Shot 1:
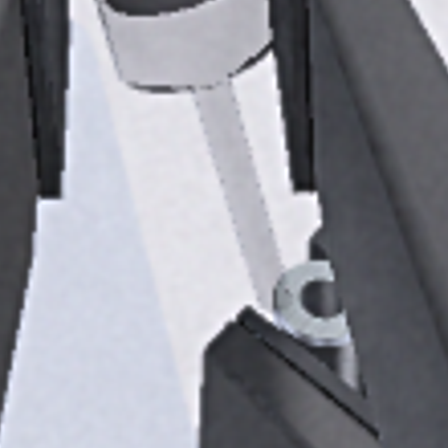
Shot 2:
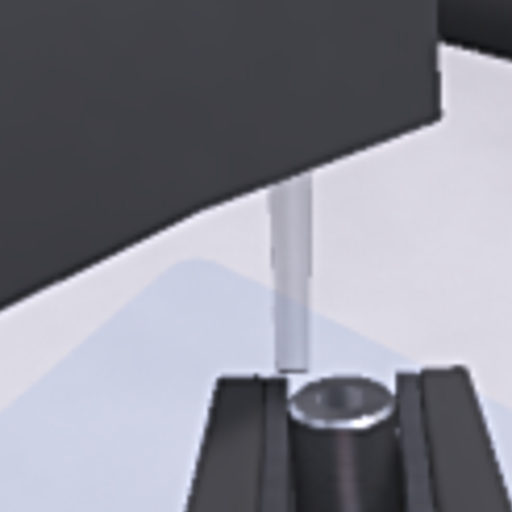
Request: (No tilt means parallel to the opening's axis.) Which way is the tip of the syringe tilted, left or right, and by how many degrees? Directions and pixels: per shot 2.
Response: Left, 3 degrees

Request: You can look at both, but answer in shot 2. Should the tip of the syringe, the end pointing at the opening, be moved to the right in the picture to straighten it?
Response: Yes

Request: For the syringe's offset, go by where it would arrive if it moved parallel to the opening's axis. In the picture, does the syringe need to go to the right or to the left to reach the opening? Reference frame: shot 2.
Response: It needs to go to the right.

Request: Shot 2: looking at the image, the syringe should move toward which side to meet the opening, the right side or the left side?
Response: the right side

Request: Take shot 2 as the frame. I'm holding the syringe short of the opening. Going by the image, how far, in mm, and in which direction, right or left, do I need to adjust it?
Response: 4 mm, right

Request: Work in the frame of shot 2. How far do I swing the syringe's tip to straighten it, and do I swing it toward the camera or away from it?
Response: 19°, away from the camera

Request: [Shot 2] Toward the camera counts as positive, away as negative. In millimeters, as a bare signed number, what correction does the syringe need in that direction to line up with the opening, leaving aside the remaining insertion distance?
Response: 2

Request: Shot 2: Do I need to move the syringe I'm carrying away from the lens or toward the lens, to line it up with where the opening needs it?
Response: I need to move it toward the lens.
